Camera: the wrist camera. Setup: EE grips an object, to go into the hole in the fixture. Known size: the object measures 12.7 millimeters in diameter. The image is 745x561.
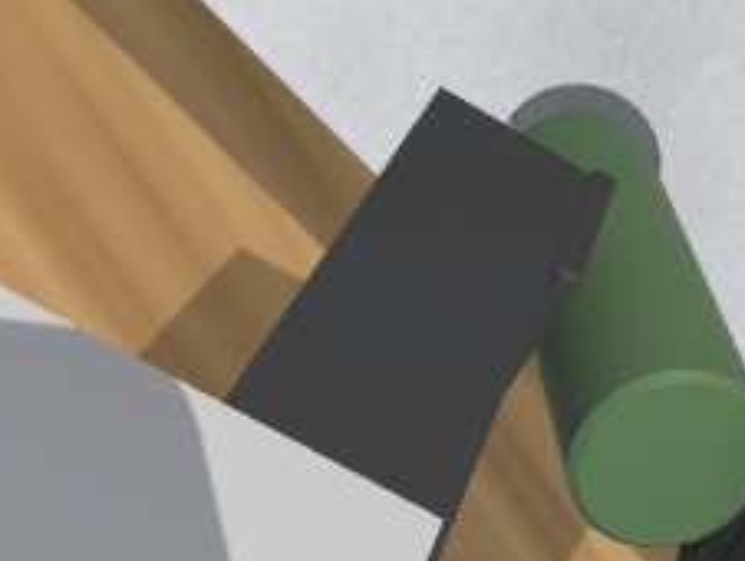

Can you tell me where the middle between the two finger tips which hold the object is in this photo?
(657, 323)
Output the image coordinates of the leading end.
(574, 179)
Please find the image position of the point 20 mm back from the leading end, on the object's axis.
(615, 296)
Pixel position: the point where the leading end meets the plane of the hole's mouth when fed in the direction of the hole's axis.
(579, 163)
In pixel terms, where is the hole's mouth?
(578, 163)
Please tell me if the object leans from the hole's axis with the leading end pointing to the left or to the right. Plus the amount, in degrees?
15° left
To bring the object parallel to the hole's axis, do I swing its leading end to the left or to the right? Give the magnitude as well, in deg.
15° right
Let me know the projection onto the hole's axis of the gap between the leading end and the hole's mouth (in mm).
4.7
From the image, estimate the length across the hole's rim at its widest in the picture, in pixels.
166
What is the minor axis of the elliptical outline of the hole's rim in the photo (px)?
156
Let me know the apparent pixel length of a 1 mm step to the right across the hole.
12.1
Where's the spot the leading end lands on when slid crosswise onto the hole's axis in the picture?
(573, 178)
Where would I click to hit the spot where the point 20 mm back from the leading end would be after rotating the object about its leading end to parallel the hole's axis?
(549, 257)
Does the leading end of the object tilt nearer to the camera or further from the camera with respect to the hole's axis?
nearer
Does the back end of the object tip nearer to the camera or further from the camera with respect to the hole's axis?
further
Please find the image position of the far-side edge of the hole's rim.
(554, 238)
